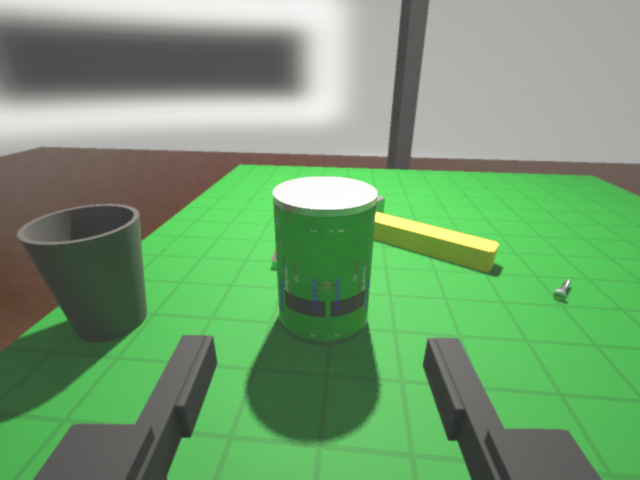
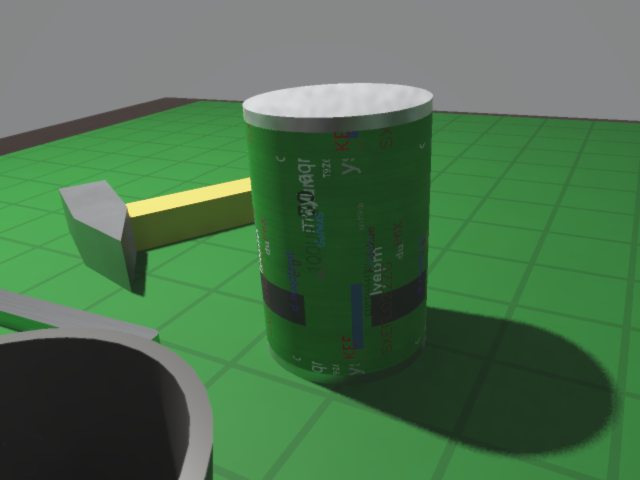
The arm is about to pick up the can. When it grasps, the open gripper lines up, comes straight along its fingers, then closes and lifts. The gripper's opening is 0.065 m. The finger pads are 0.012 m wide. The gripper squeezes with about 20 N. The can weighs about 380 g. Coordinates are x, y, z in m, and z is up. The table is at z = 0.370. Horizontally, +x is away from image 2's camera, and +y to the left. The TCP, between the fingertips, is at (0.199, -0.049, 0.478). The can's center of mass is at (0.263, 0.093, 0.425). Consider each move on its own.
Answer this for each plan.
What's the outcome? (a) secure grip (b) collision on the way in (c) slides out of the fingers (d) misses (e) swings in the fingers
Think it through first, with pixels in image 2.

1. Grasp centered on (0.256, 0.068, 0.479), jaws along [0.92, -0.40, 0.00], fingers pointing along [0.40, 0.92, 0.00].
Open fingertips: (377, 117) and (425, 86)
Their height above the table: 0.109 m
Way in: clear.
The fingers overlap it by 0.011 m from their tips.
They meet a corner or a slope.
That's too steep for friction to hold.
Answer: c

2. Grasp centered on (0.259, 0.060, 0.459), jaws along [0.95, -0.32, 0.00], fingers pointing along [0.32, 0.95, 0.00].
Open fingertips: (408, 172) and (434, 130)
Their height above the table: 0.089 m
Way in: clear.
The fingers overlap it by 0.004 m from their tips.
They meet a corner or a slope.
That's too steep for friction to hold.
Answer: c
